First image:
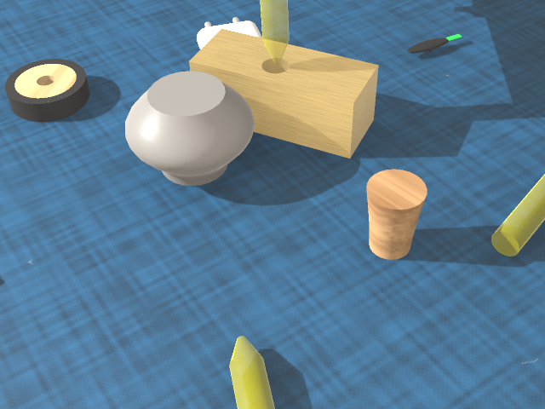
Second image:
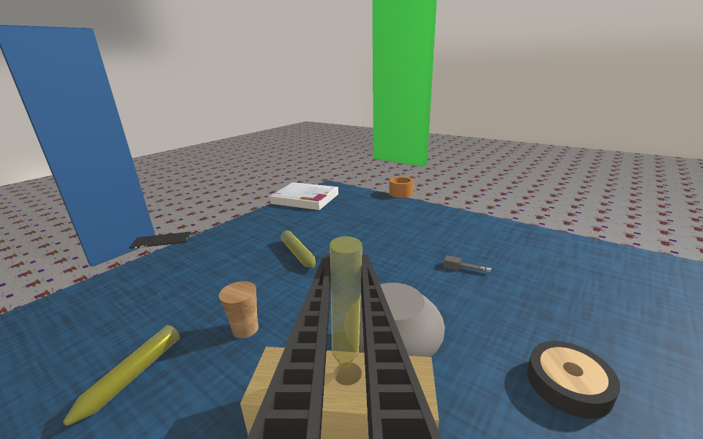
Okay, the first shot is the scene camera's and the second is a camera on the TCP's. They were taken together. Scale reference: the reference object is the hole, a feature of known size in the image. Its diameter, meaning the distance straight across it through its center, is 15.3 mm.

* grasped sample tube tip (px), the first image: [277, 61]
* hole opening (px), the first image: [275, 65]
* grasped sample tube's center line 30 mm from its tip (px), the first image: [274, 9]
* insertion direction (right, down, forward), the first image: [0.02, 0.73, 0.69]
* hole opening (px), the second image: [347, 373]
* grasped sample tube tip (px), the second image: [345, 366]
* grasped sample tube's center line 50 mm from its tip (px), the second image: [345, 293]
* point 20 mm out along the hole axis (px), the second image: [346, 345]
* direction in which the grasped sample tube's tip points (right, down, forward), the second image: [-0.01, 0.89, 0.46]
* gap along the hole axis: 3.6 mm
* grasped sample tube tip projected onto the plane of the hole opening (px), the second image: [345, 371]
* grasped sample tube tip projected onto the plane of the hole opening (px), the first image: [277, 67]
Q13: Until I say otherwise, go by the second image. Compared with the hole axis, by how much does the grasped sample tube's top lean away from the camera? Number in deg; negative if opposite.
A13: -3
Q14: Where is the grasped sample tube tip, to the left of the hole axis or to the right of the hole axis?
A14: left
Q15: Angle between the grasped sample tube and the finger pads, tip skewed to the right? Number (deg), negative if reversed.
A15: 0
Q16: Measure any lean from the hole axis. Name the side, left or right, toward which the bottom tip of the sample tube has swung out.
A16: left
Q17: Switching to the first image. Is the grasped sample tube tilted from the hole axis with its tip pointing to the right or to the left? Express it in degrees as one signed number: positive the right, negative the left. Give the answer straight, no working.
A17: 2
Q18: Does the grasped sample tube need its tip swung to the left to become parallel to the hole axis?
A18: yes
